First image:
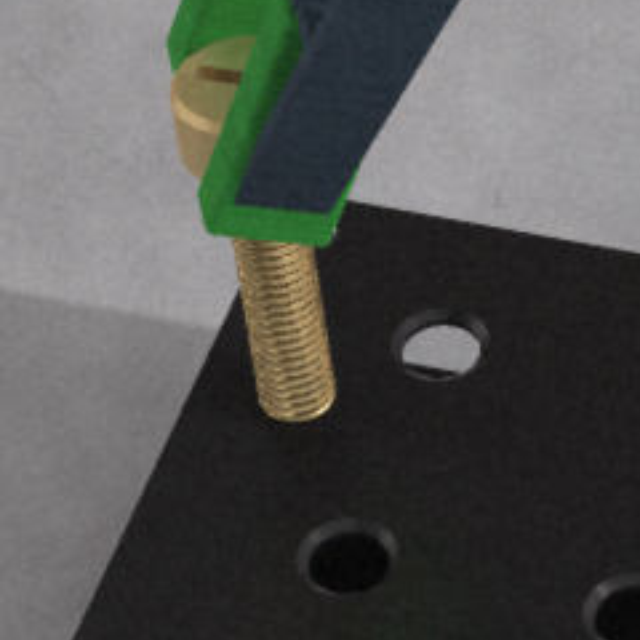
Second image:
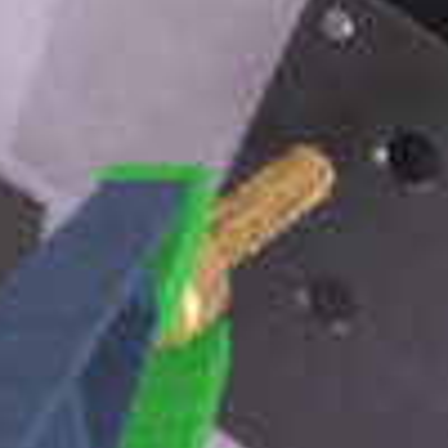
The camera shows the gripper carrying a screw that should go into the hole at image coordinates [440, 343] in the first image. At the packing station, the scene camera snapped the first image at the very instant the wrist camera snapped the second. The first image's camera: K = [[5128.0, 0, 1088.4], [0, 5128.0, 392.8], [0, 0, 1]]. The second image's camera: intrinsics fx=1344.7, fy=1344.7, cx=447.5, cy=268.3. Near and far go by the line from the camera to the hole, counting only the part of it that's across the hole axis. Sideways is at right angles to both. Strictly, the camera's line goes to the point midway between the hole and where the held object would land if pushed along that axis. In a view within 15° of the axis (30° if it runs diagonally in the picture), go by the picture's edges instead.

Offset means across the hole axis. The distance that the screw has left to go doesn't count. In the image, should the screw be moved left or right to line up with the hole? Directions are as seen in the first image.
Right

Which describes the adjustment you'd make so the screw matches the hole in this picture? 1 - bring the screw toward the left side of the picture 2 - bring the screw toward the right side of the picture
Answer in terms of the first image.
2

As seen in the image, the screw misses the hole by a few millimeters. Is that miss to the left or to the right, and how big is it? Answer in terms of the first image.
To the left, 15.3 mm

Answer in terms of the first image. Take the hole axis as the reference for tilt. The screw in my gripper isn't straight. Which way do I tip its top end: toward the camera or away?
Toward the camera.

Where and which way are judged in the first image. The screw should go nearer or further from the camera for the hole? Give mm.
Further, 5.4 mm.
